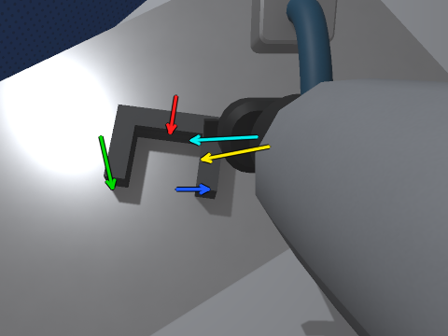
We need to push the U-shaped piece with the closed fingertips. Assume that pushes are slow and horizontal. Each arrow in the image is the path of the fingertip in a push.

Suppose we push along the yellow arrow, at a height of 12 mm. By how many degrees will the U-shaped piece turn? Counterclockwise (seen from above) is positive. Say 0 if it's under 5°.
-7
